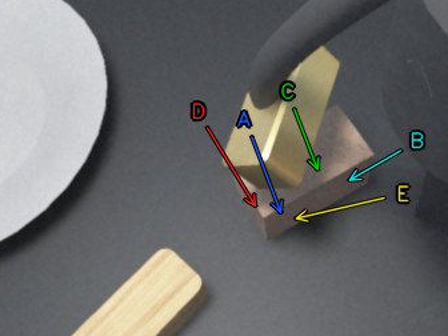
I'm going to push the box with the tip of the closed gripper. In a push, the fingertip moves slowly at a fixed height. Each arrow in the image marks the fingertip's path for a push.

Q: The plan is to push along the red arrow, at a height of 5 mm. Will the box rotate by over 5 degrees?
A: Yes
